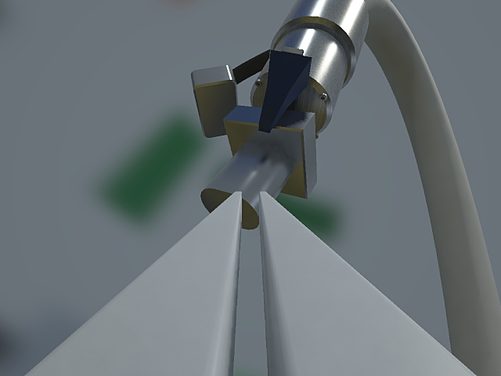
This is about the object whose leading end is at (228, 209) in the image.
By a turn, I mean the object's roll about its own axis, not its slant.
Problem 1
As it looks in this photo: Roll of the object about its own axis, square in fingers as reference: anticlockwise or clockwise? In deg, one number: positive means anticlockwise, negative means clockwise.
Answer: 14
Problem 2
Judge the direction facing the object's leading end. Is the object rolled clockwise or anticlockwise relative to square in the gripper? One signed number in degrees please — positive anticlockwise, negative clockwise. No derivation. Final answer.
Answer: 14
